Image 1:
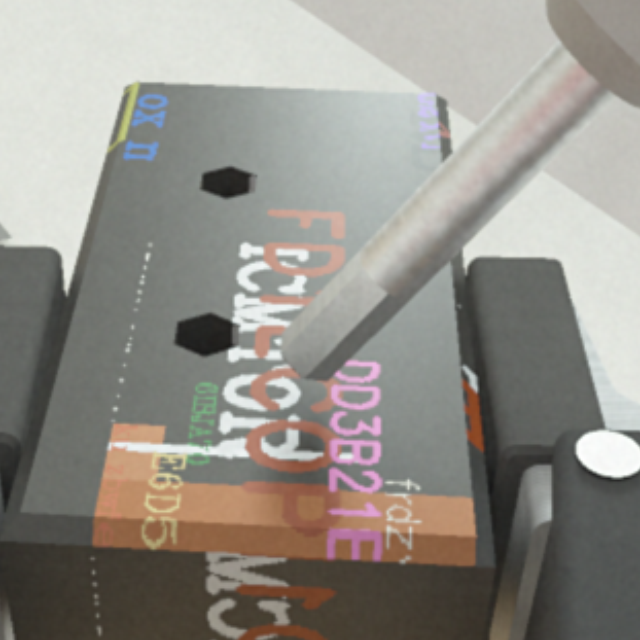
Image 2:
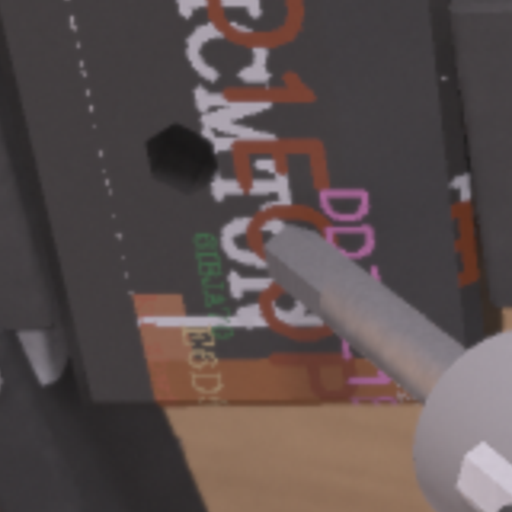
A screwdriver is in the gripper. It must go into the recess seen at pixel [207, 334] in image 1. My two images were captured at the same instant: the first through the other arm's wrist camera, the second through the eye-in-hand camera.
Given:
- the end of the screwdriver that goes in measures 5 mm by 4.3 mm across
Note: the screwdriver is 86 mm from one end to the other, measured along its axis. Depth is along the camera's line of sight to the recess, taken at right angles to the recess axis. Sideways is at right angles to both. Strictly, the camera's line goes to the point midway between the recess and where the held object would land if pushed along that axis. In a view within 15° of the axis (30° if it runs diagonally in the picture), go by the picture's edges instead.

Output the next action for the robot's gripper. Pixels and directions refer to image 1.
Swing the screwdriver's tail end 34° to the left and 2° away from the viewer, pivoting on its tip. Shift the screwdriver 7.3 mm to the left and 6.6 mm away from the viewer. Then push it straight in.
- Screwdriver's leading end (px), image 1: [302, 359]
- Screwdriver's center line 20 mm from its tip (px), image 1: [484, 173]
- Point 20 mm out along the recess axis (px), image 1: [204, 106]
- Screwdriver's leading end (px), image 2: [290, 252]
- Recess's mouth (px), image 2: [182, 159]
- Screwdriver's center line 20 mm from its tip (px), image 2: [415, 354]
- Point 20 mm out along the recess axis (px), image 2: [125, 276]
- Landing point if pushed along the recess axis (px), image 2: [295, 236]
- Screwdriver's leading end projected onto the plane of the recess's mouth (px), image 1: [300, 390]

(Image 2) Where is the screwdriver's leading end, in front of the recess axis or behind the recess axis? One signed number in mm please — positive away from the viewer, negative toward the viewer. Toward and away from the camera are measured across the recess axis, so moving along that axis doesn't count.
1.8
